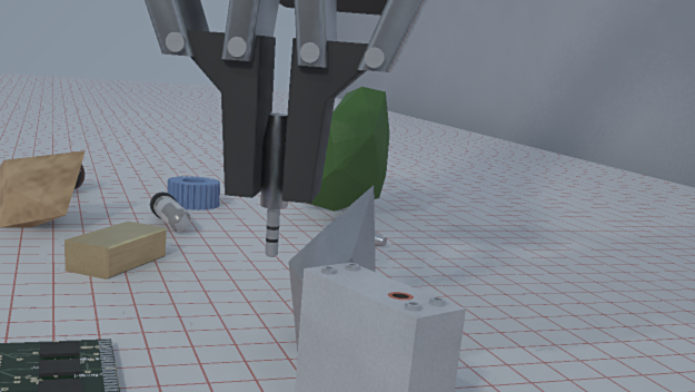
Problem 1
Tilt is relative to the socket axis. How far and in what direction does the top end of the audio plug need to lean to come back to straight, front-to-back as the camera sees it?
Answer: 3.0° away from the camera
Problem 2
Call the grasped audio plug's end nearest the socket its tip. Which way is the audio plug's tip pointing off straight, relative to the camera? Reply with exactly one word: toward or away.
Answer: away
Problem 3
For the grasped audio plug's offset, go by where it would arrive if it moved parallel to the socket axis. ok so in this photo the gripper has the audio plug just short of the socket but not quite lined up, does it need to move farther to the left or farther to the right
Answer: farther to the right
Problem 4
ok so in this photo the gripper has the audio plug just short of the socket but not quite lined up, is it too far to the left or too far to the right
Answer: too far to the left
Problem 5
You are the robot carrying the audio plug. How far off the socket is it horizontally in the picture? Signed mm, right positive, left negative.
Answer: -33.9 mm
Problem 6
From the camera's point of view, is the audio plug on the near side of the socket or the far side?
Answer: The far side.
